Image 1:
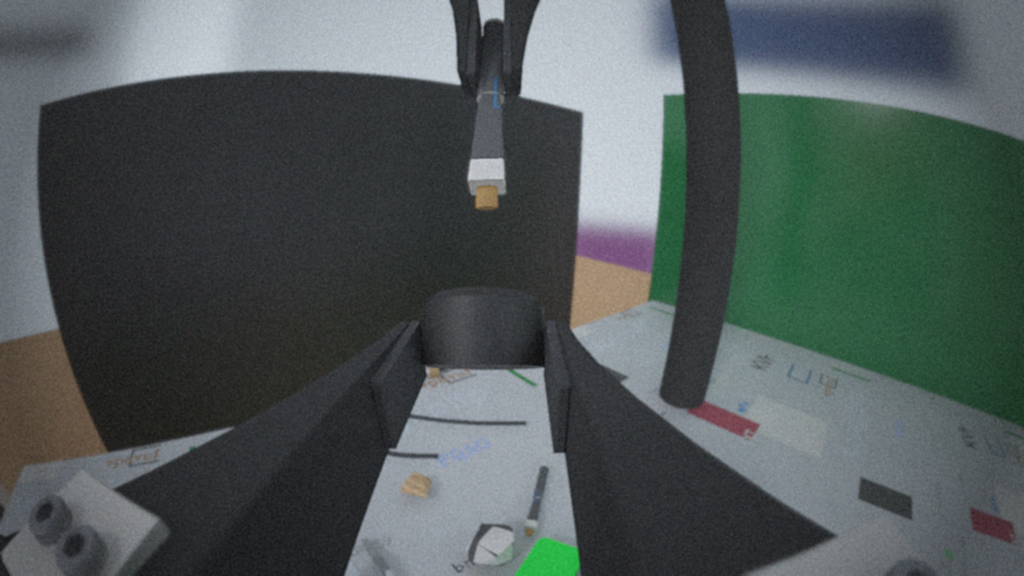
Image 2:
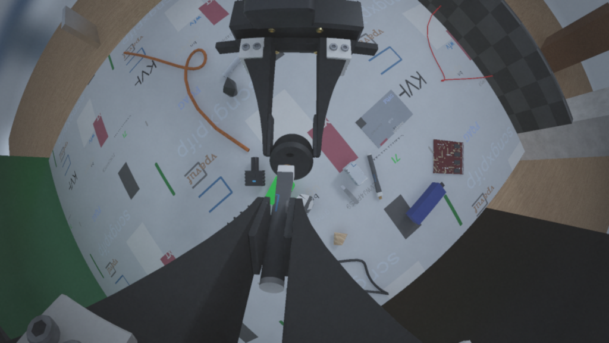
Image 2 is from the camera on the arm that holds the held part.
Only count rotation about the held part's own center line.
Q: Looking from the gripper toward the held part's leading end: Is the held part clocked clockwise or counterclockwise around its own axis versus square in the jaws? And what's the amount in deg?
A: 0 degrees
